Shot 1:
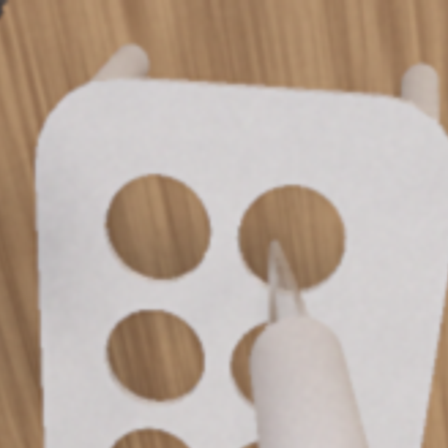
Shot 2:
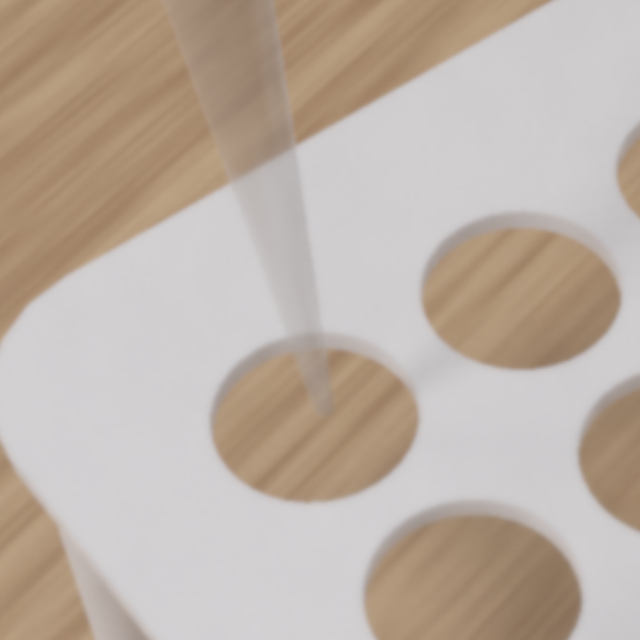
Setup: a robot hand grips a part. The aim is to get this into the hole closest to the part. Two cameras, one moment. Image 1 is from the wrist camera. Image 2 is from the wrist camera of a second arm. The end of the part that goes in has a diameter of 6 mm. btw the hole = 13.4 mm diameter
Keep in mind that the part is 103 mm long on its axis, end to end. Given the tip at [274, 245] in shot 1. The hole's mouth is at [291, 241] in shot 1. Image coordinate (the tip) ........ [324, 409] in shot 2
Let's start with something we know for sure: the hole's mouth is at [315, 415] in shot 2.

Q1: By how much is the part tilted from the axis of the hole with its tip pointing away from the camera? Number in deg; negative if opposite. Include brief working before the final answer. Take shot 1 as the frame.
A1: Tip at [274, 245]
50 mm back along its center line: [307, 421]
If it were straight, that would be at [225, 421]
The difference has a component of 18.5 px toward the camera
At about 10.27 px/mm, that's 18.5 / 10.27 = 1.8 mm
Its tail end leans asin(1.8 / 50) = 2° that way, so its tip points away from the camera
Final answer: 2
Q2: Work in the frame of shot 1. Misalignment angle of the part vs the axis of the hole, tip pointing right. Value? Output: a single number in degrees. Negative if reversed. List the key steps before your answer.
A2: Tip at [274, 245]
50 mm back along its center line: [307, 421]
If it were straight, that would be at [225, 421]
The difference has a component of 79.0 px right
At about 11.05 px/mm, that's 79.0 / 11.05 = 7.1 mm
Its tail end leans asin(7.1 / 50) = 8° that way, so its tip points left
Final answer: -8
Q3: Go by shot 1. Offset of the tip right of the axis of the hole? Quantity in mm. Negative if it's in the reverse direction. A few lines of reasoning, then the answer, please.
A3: Tip at [274, 245], hole at [291, 241]
Gap along the axis ≈ 2.8 mm
Pushed straight in, it lands at [276, 238]
Its miss has a component of 14.9 px left
Scale that way ≈ 8.2 px/mm
Offset = 14.9 / 8.2 = 1.8 mm
Final answer: -1.8
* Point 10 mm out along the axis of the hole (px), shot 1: [284, 268]
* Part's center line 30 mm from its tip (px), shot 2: [224, 18]
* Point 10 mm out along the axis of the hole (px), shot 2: [301, 317]
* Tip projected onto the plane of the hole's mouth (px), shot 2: [328, 436]
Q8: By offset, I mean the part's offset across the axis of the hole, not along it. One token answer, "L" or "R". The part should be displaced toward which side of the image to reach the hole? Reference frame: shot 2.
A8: L
